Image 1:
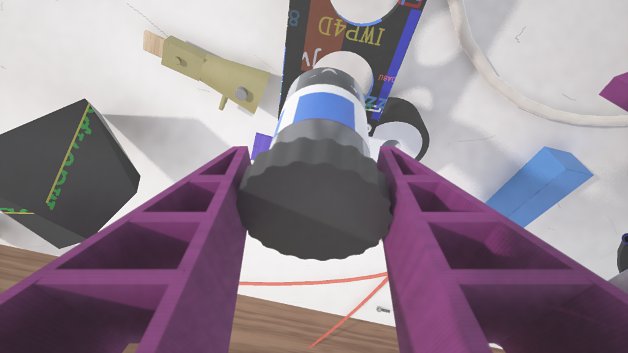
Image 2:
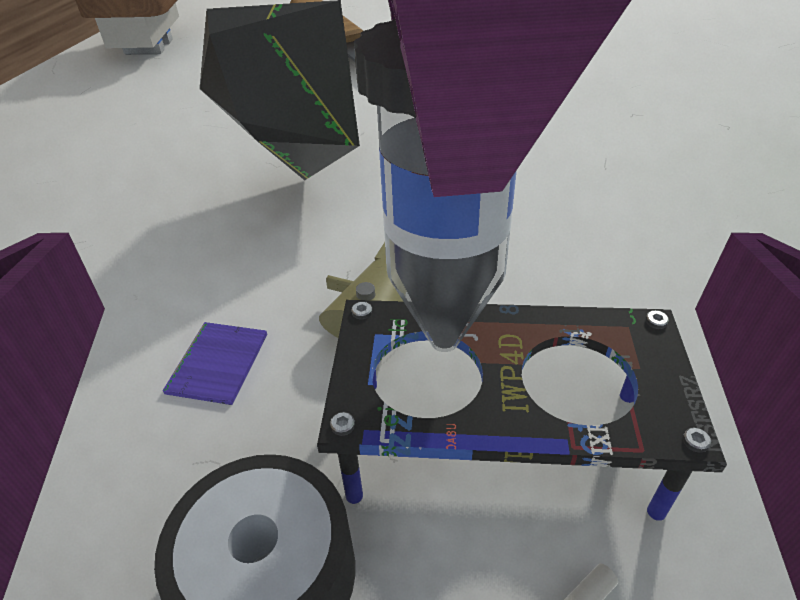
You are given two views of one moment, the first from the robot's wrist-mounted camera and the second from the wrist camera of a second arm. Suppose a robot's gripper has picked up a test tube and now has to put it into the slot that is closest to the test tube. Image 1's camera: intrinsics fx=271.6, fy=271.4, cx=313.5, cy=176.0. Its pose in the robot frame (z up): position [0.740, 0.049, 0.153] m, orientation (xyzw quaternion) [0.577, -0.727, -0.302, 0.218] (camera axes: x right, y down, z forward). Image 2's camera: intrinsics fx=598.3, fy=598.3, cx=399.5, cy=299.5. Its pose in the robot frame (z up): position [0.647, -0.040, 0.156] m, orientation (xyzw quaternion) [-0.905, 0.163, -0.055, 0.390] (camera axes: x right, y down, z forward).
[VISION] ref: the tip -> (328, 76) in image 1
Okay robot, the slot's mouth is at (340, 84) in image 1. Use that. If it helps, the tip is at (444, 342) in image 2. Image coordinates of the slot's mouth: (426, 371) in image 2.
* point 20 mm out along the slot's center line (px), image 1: (342, 106)
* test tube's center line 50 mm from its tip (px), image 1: (320, 147)
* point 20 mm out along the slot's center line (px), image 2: (427, 318)
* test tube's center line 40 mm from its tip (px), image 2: (447, 213)
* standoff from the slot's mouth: 4.3 mm
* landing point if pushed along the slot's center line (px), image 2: (444, 353)
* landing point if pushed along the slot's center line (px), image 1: (328, 72)
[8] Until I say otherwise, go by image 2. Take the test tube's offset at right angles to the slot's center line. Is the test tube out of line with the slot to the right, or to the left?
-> right
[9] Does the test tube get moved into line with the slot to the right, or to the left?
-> left
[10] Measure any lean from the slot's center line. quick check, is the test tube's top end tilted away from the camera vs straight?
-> yes
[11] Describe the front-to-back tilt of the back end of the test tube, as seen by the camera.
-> Leaning away from the camera
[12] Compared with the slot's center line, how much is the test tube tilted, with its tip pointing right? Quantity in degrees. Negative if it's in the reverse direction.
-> 0
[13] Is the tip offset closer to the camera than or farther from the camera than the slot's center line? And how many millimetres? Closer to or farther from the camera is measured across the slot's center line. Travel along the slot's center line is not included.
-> farther, 6.6 mm
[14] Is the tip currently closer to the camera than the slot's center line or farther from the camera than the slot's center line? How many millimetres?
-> farther, 6.6 mm
